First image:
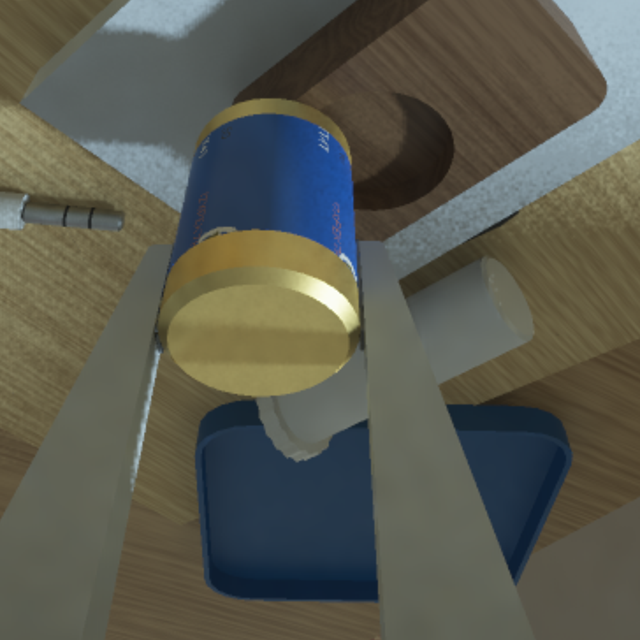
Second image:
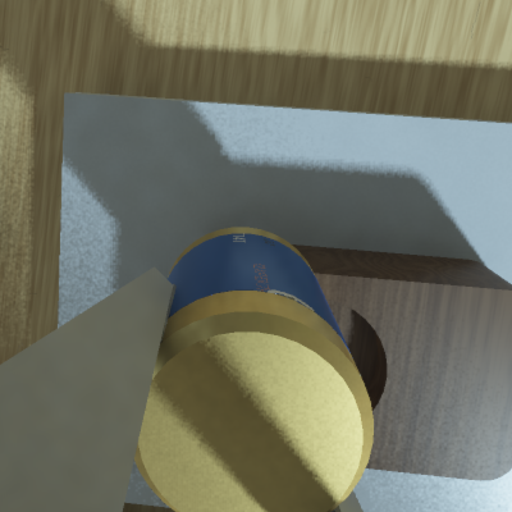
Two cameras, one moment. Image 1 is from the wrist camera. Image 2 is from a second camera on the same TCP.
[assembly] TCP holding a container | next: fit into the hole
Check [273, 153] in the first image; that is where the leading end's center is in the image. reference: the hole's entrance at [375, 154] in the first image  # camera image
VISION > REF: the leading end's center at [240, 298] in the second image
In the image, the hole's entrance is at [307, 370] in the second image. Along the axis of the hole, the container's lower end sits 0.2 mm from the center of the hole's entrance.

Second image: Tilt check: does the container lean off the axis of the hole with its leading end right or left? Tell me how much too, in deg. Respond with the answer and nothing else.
0°
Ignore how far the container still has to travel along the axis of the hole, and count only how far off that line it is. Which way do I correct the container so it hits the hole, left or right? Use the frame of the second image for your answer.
right
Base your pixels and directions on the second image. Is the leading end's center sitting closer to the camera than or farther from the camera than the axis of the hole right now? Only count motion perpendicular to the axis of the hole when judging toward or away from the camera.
closer
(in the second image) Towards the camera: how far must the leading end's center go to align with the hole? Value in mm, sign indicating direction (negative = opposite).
-20.1
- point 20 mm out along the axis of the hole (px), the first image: [381, 220]
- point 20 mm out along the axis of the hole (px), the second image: [322, 425]
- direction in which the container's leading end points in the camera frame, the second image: [0.07, -0.15, 0.99]
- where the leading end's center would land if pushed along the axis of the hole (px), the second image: [240, 298]
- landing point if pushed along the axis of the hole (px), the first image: [273, 153]
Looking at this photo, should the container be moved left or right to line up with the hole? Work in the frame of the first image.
It should be moved right.
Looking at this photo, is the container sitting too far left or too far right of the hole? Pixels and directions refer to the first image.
It's sitting too far left.
